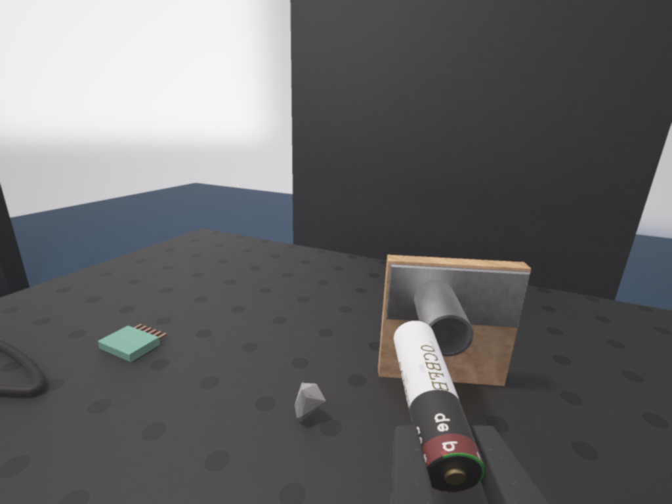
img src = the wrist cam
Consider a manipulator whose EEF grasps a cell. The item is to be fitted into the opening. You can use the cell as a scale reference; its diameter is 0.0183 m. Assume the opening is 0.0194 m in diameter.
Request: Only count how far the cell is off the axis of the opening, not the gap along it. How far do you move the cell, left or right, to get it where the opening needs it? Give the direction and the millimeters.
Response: 15.4 mm right
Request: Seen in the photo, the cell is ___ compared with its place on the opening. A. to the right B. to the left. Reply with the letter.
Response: B
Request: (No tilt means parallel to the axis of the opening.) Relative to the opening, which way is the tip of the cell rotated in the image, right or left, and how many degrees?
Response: Left, 2 degrees
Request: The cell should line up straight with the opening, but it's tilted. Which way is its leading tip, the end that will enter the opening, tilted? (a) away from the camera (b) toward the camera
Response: b
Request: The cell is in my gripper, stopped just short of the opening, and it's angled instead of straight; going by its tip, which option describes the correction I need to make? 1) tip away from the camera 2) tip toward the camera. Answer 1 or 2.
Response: 1
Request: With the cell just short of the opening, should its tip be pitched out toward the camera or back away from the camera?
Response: Back away from the camera
